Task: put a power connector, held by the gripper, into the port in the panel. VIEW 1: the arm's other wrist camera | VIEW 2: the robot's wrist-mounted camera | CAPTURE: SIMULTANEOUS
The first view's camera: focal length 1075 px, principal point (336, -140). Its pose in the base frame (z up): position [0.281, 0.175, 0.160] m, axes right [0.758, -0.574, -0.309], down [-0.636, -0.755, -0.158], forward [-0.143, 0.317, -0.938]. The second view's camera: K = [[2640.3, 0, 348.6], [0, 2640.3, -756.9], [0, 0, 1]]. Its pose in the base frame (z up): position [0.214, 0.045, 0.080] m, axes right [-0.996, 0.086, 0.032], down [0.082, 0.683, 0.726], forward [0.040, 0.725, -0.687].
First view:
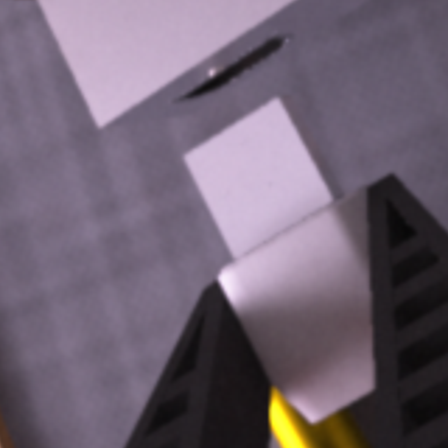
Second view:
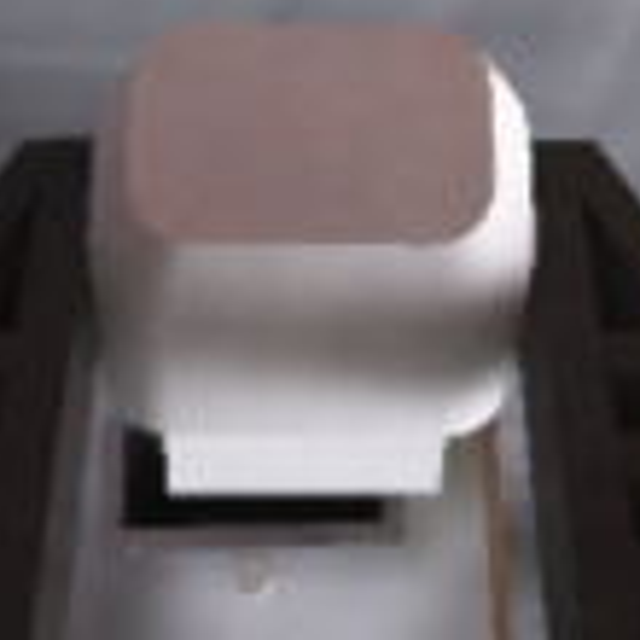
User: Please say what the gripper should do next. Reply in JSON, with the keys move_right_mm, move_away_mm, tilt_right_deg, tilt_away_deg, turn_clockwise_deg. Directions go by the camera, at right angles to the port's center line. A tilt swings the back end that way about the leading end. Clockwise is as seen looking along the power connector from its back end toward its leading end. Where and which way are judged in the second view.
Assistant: {"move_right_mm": -3.1, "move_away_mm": 0.5, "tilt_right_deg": 0, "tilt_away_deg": -1, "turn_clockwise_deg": -2}
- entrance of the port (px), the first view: (238, 67)
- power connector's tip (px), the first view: (241, 123)
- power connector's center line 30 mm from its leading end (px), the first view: (354, 338)
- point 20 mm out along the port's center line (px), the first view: (310, 203)
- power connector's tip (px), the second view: (304, 413)
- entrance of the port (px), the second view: (252, 446)
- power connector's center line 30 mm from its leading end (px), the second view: (311, 182)
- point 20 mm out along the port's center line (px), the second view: (249, 313)
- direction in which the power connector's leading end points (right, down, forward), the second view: [-0.02, 0.70, 0.72]
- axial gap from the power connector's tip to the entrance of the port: 7 mm
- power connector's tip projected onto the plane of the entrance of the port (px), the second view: (303, 454)
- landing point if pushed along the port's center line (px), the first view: (218, 79)
